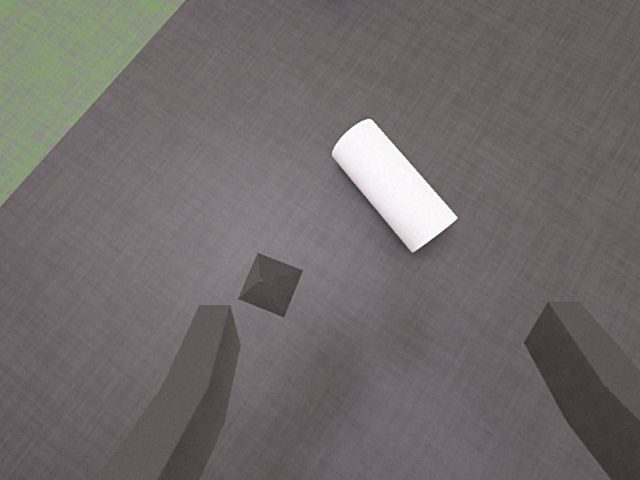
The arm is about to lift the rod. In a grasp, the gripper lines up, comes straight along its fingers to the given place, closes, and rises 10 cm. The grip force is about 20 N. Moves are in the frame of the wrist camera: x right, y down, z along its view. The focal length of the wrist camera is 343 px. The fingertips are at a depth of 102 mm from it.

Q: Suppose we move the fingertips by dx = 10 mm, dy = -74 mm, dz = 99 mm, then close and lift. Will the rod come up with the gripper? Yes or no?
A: No

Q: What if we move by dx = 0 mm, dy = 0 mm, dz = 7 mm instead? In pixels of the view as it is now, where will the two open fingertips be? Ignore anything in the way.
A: (242, 320) and (520, 317)

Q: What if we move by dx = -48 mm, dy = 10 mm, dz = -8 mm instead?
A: (53, 370) and (377, 367)

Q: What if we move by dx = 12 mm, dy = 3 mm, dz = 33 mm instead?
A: (286, 311) and (512, 309)

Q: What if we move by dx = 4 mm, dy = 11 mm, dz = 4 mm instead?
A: (252, 358) and (540, 356)

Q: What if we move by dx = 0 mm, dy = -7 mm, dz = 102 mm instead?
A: (277, 272) and (427, 270)

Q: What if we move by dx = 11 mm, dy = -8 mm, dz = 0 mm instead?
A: (274, 300) and (573, 297)
